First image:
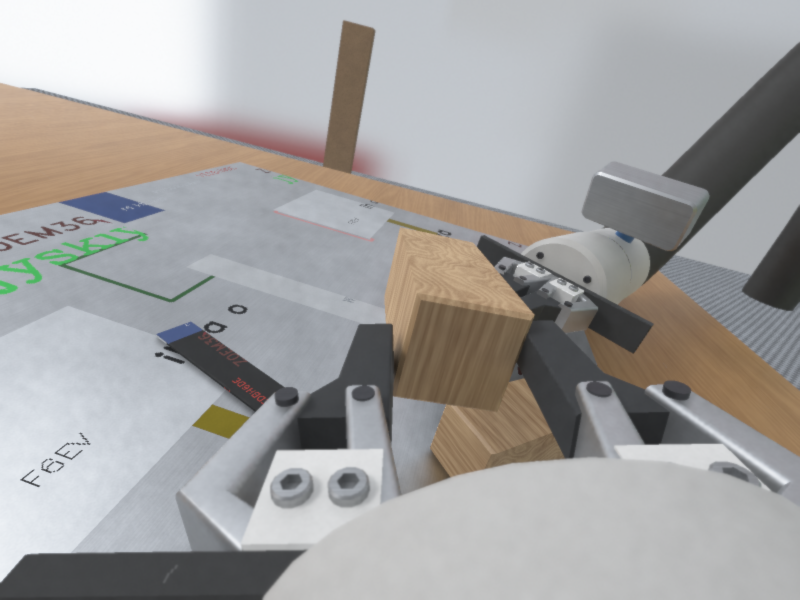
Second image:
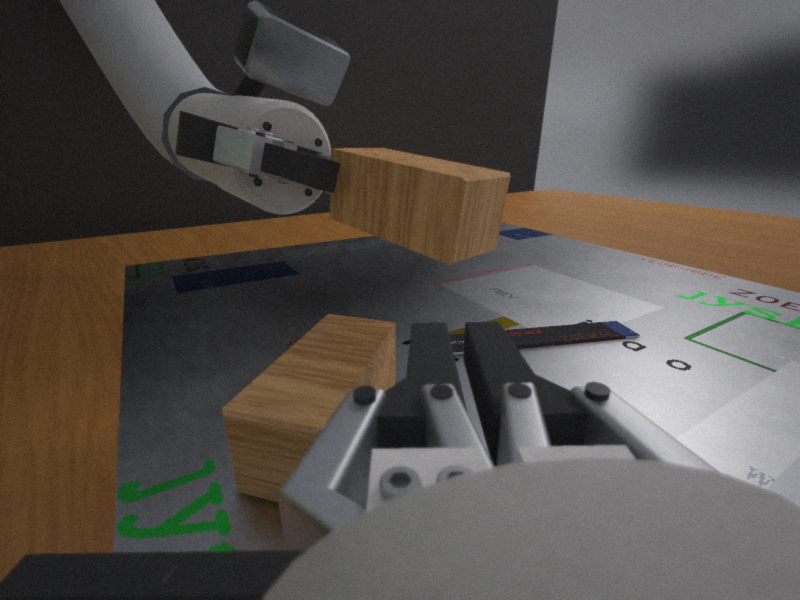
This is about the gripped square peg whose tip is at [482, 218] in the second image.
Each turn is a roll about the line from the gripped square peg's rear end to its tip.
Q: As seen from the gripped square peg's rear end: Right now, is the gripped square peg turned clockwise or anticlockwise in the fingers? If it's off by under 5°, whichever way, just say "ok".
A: clockwise
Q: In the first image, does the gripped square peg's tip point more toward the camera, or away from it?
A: away
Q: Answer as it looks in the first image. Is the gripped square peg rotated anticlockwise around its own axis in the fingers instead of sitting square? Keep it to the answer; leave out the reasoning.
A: no
